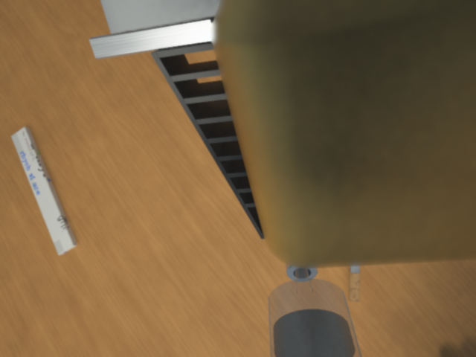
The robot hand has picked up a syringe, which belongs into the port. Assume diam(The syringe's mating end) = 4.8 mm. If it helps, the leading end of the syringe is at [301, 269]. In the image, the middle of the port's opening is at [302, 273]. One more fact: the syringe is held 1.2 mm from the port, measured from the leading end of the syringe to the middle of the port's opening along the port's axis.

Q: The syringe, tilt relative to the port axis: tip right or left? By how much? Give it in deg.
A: 0°

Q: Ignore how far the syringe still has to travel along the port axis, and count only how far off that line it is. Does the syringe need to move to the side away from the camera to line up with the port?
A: Yes

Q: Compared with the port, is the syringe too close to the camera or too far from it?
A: Too close

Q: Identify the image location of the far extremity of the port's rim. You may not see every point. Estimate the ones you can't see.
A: [302, 278]

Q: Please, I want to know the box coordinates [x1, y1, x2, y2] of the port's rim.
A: [293, 267, 311, 278]

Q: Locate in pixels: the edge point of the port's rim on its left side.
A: [293, 274]

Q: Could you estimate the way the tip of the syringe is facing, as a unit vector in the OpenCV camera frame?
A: [0.05, -0.59, 0.80]

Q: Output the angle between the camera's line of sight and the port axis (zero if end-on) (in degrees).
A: 54°

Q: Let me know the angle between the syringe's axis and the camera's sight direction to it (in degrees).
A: 53°

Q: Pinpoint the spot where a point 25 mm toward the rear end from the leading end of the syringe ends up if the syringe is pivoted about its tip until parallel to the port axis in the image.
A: [313, 350]

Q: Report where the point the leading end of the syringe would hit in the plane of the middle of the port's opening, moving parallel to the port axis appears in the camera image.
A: [300, 266]
